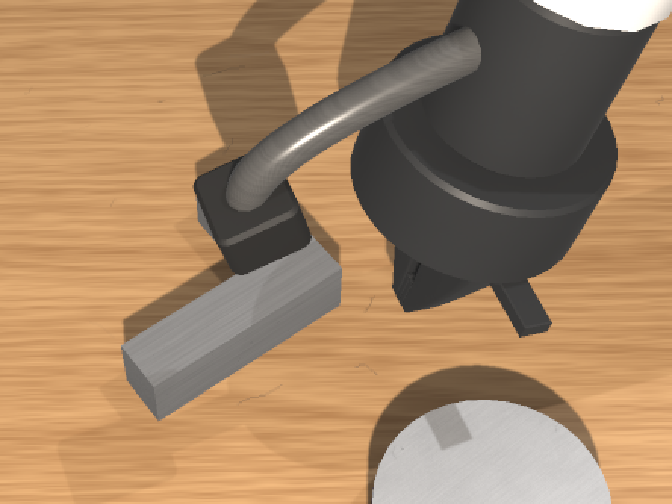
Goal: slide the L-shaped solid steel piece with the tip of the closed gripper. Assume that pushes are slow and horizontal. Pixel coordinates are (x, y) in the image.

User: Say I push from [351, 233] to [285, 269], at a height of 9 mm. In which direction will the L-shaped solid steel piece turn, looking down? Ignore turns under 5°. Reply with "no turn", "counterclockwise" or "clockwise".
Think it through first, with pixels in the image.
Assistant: In the image, it goes mostly left.
The center of mass is at [240, 290]. Projected to the push's height, it's at [240, 296].
The push's line passes through the center of mass.
Pushing left, through the center of mass, slides it with almost no turn.
Answer: no turn
